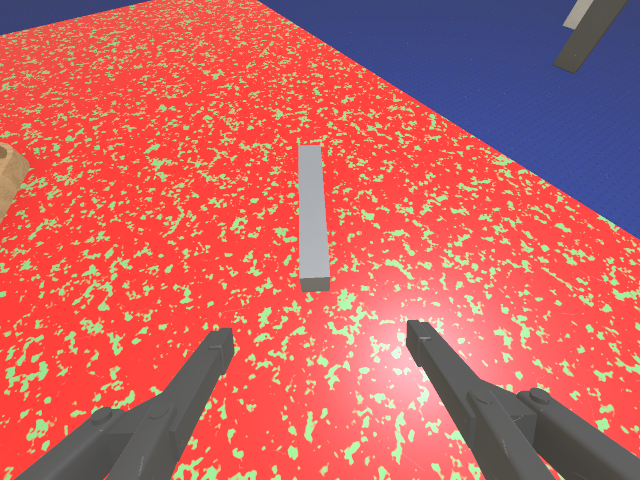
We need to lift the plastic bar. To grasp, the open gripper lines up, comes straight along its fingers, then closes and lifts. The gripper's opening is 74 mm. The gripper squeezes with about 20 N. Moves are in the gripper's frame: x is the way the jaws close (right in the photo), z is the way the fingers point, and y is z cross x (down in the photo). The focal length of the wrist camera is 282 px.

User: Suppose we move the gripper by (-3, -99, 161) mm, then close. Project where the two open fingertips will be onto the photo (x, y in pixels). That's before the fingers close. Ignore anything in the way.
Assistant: (269, 144) and (350, 141)

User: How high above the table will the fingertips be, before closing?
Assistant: 53 mm

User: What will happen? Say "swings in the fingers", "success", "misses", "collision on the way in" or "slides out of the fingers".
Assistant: misses
